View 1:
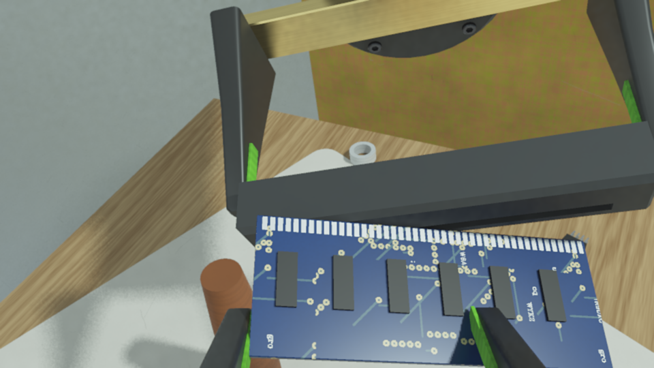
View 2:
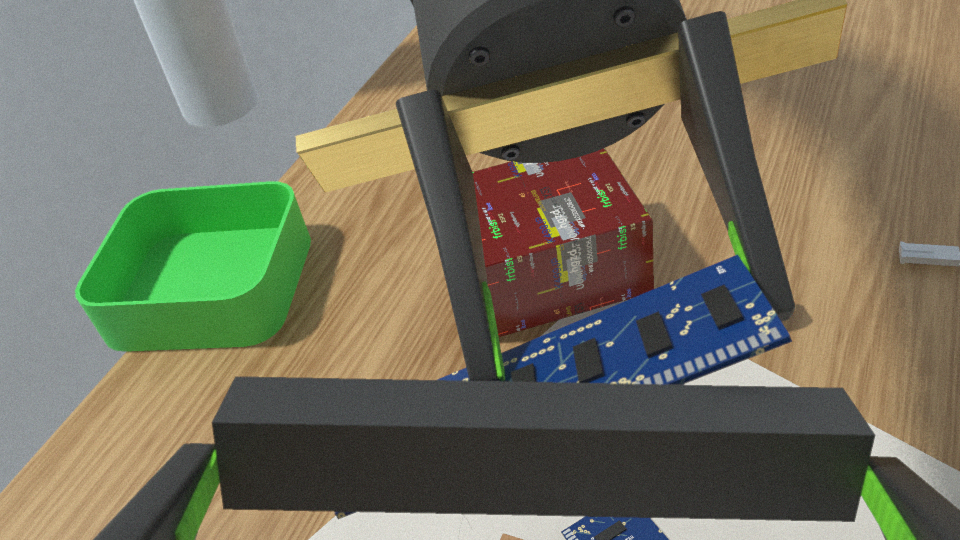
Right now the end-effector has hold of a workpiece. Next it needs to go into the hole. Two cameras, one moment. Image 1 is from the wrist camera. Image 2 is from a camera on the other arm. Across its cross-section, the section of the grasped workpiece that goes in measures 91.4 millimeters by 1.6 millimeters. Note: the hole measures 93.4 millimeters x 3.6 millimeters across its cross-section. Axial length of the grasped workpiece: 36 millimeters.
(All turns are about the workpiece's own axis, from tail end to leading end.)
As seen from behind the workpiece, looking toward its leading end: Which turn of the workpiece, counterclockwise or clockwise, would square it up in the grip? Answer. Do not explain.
counterclockwise

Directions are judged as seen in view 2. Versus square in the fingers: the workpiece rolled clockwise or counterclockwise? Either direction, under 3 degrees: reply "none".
counterclockwise

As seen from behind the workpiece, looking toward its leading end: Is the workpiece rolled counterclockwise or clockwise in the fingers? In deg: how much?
11 degrees clockwise

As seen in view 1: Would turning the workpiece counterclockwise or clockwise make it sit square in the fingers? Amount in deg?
11 degrees counterclockwise
